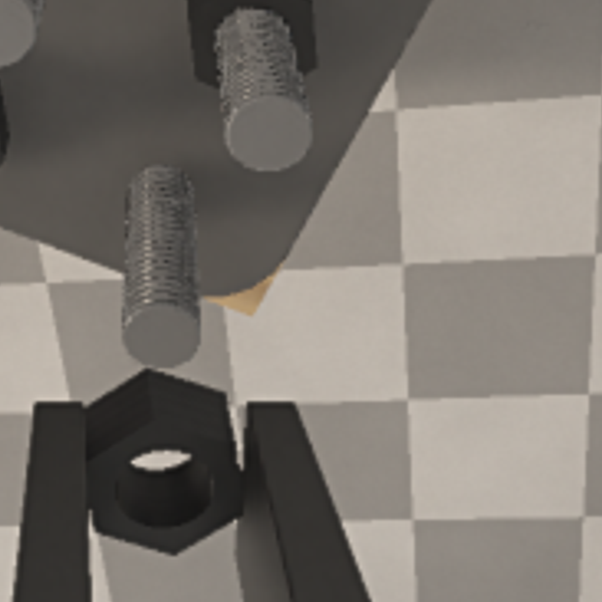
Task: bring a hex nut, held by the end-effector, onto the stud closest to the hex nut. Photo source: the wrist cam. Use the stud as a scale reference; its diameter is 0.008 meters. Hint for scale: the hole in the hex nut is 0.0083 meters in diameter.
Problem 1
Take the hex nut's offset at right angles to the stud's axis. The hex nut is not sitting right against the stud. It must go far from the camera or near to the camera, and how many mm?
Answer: Near to the camera, by 0.7 mm.
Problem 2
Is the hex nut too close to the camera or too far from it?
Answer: Too far
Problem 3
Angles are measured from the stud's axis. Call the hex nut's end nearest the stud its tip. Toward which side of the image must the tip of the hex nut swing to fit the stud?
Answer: Right
